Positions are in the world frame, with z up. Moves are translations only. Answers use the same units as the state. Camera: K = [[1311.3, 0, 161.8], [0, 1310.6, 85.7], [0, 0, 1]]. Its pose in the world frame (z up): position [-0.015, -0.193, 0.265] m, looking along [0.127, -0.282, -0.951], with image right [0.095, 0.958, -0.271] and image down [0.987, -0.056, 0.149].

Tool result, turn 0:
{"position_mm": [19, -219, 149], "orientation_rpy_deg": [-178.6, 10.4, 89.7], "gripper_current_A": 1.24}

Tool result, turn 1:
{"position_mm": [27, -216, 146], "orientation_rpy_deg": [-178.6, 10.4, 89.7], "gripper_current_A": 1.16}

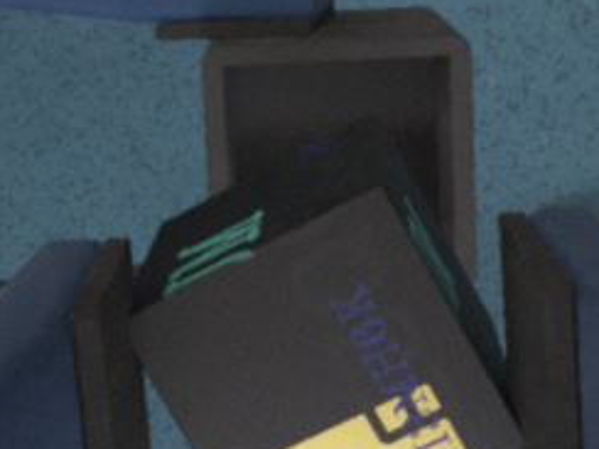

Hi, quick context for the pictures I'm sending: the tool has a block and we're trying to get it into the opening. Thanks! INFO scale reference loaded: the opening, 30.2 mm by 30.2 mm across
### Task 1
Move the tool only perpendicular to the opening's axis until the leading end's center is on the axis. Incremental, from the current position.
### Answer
[-4, 3, 0]
